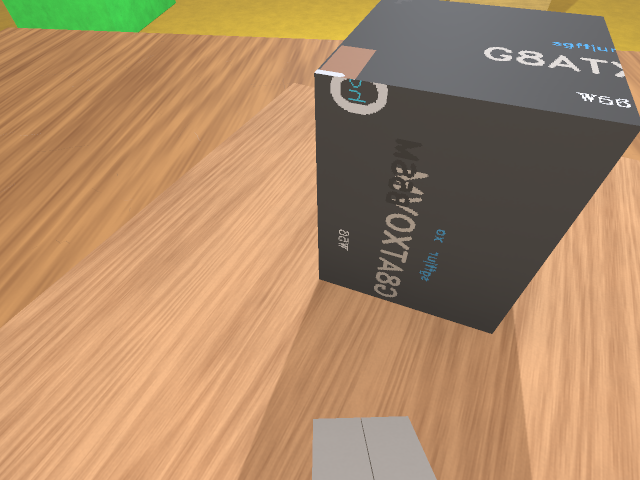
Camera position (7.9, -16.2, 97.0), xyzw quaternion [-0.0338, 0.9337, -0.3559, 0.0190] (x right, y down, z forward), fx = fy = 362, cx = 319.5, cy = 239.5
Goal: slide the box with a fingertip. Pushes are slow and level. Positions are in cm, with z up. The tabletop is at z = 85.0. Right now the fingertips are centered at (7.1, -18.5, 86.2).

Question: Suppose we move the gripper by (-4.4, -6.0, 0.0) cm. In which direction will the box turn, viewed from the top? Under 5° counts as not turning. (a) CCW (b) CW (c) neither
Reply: a

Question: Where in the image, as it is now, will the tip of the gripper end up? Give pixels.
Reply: (482, 271)

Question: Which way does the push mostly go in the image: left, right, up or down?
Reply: up

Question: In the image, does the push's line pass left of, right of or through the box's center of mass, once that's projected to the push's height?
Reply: Right of it

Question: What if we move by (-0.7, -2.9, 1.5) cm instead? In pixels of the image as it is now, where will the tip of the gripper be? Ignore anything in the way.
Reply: (388, 320)

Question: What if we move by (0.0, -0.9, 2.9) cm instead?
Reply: (370, 364)
